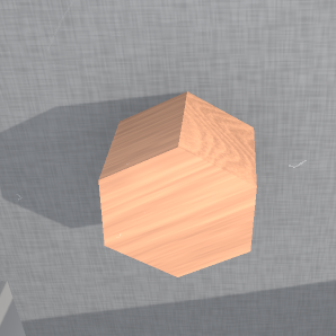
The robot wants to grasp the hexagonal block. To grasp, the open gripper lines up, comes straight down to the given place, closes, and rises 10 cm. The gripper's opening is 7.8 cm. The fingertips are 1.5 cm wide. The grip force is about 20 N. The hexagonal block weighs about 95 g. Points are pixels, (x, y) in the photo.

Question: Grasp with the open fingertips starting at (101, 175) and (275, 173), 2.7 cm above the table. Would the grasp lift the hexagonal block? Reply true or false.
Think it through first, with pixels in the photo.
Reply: Way in: clear.
The fingers overlap it by 1.6 cm from their tips.
Width at the pads: 6.6 cm
Once gripped, the pads press on it head-on.
Weight: about 95 g
Center of mass: (182, 184), 1.0 cm horizontally from the middle of where it's gripped
The pads can hold that.
Answer: true
